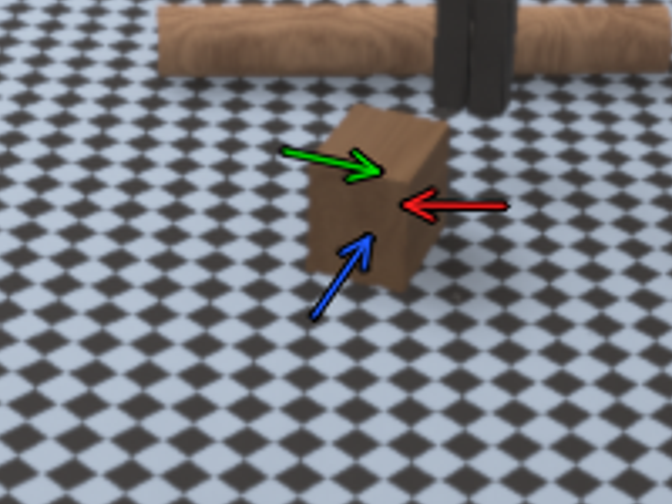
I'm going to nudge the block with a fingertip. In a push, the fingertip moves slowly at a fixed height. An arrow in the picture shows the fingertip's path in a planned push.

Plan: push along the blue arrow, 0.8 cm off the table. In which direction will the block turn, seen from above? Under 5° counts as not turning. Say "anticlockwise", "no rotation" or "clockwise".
no rotation

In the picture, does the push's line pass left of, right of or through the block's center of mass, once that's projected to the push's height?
Through it

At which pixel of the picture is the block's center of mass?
(378, 196)

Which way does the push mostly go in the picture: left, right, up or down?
up

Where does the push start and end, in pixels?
From (314, 316) to (368, 238)
